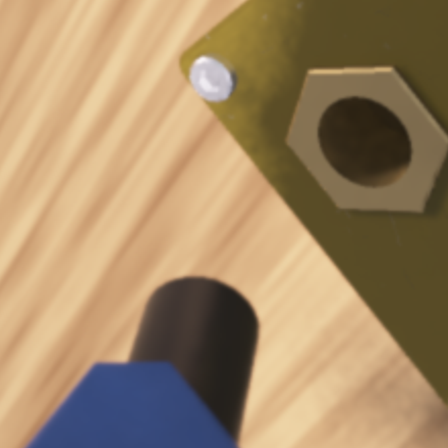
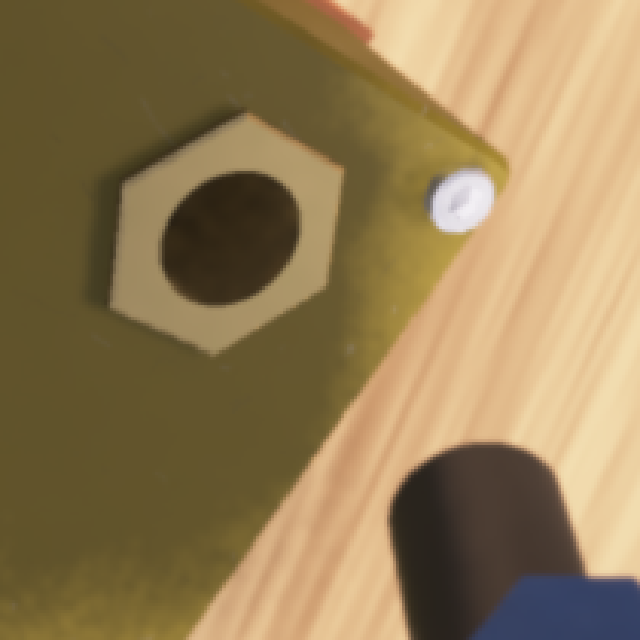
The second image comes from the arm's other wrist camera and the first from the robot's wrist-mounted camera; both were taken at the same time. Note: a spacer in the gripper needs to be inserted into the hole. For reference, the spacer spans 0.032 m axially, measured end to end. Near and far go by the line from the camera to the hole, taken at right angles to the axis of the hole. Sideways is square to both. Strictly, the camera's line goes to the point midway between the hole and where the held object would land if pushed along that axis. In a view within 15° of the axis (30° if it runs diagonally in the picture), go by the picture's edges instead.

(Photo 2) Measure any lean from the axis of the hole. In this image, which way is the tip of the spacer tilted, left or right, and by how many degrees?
Right, 18 degrees
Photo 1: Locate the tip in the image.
(201, 324)
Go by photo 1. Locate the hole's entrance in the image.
(364, 142)
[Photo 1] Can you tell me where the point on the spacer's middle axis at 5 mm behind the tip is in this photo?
(193, 354)
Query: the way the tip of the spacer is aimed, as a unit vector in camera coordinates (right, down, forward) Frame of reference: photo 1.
[0.20, -0.47, 0.86]
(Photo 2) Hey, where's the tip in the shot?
(475, 513)
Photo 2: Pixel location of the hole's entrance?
(231, 239)
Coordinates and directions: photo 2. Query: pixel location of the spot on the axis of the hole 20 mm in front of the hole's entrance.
(329, 347)
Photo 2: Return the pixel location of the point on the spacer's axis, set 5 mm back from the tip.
(487, 558)
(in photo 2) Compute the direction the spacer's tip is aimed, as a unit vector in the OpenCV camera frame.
[-0.20, -0.49, 0.85]
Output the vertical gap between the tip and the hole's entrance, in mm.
44.5
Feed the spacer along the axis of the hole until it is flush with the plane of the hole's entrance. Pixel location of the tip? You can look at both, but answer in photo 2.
(229, 239)
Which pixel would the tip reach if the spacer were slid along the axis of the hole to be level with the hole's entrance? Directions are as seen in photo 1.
(365, 143)
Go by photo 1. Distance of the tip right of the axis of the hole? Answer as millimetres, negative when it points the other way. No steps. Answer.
+0.2
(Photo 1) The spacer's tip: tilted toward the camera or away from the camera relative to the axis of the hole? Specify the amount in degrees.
11° away
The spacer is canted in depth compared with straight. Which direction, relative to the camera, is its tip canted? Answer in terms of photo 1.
Away from the camera
